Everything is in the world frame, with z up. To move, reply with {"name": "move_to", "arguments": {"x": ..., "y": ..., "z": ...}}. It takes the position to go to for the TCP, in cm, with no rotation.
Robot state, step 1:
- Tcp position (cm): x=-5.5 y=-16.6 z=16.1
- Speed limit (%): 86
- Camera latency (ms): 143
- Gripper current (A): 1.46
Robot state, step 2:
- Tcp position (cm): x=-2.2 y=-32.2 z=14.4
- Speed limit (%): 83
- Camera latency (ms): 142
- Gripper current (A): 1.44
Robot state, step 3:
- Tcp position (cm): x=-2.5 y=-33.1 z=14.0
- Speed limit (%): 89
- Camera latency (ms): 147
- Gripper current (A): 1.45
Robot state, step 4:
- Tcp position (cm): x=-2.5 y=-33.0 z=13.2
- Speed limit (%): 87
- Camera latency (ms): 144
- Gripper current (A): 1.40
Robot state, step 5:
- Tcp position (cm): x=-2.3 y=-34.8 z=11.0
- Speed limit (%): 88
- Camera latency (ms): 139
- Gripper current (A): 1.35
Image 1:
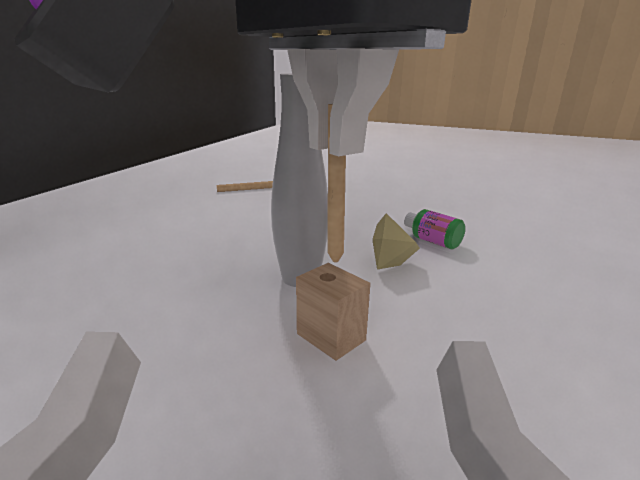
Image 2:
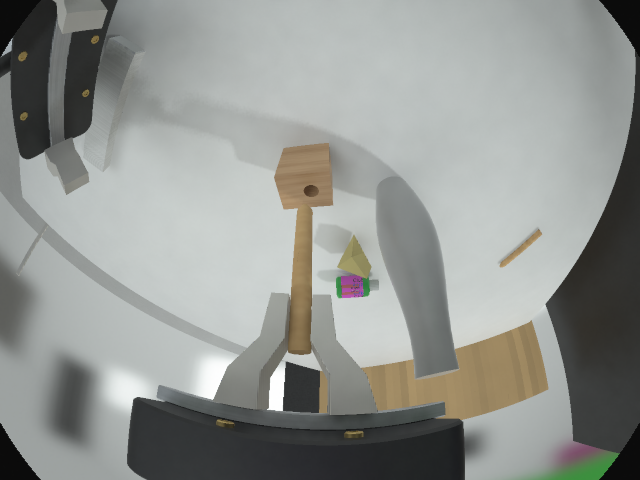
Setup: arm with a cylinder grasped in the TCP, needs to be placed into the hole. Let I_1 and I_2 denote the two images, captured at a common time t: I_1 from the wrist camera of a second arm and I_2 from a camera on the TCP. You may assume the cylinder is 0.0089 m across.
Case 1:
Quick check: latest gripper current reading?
1.35 A
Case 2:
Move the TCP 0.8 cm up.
{"name": "move_to", "arguments": {"x": -2.3, "y": -34.8, "z": 11.8}}
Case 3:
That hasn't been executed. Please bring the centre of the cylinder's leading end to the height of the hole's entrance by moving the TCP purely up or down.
{"name": "move_to", "arguments": {"x": -2.3, "y": -34.8, "z": 9.9}}
